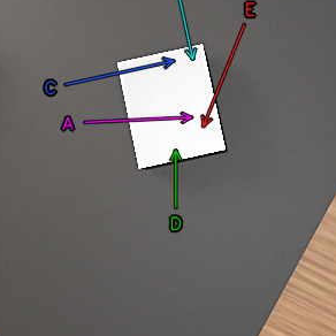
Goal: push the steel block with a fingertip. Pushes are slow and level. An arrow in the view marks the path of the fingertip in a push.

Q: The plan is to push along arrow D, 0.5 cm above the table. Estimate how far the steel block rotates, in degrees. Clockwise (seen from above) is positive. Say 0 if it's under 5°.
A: 0
